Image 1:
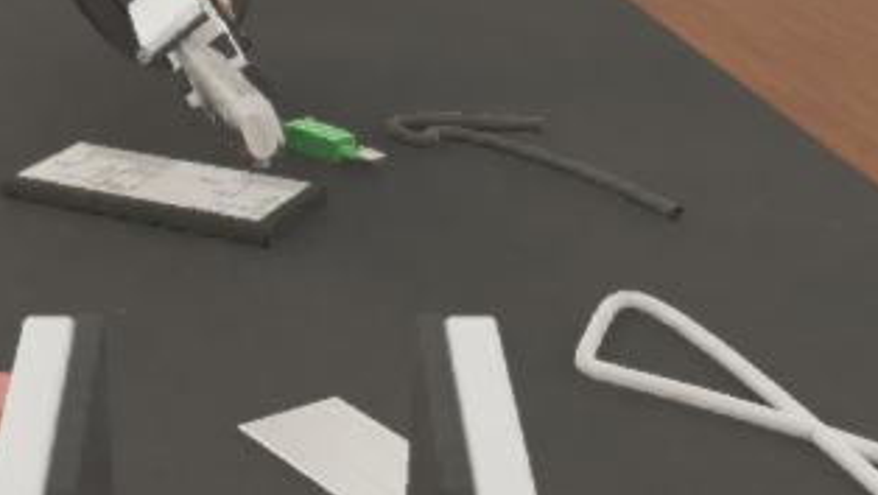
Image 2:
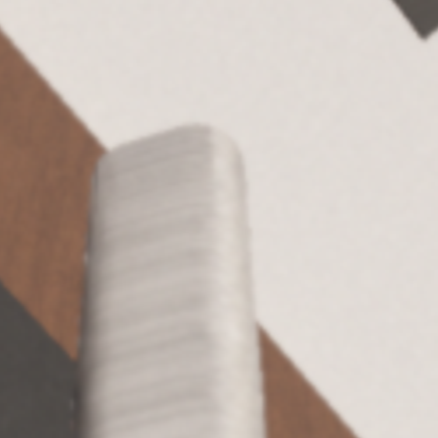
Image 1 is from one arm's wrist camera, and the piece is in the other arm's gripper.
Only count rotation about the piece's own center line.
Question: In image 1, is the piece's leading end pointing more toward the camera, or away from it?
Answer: toward
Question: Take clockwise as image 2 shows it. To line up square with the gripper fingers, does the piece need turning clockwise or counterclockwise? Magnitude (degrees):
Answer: 18° clockwise
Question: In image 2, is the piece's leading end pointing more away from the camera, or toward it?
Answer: away
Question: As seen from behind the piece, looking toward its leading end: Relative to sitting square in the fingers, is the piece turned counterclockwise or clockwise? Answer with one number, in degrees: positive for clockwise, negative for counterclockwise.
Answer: -18
